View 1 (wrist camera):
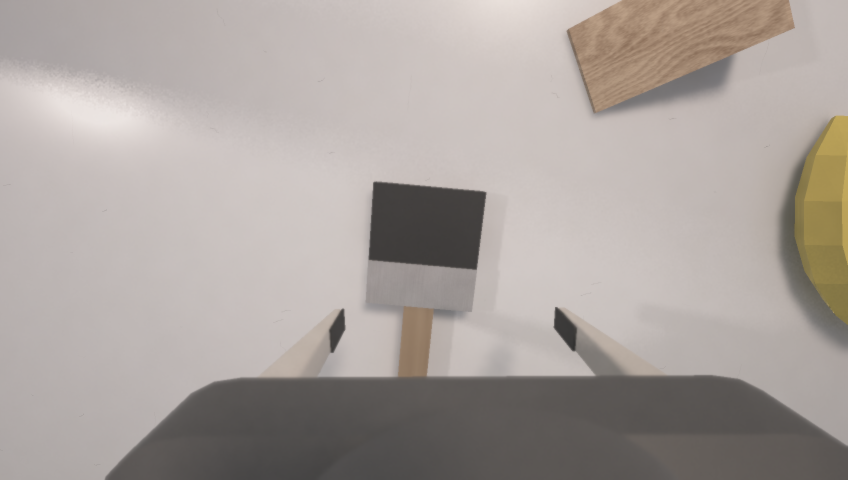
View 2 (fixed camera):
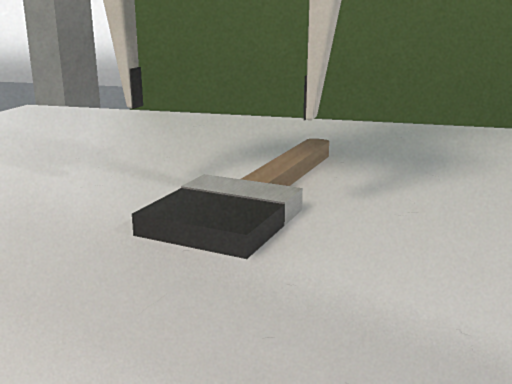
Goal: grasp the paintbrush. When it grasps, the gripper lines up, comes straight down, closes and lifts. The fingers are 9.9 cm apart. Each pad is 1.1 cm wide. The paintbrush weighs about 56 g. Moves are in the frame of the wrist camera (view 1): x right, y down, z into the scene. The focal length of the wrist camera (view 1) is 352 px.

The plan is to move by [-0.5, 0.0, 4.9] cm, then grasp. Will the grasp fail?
No

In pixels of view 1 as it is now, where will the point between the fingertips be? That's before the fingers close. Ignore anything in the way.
[435, 299]

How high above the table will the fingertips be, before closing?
0.6 cm

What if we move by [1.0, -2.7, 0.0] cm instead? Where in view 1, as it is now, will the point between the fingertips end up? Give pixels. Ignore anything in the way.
[470, 262]

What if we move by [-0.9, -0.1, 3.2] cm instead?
[428, 303]

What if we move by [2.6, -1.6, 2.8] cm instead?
[493, 278]

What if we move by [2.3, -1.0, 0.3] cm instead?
[496, 295]

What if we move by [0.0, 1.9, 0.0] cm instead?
[449, 357]

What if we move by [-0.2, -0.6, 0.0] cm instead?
[445, 305]

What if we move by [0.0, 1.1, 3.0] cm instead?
[445, 325]

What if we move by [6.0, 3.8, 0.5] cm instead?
[572, 393]
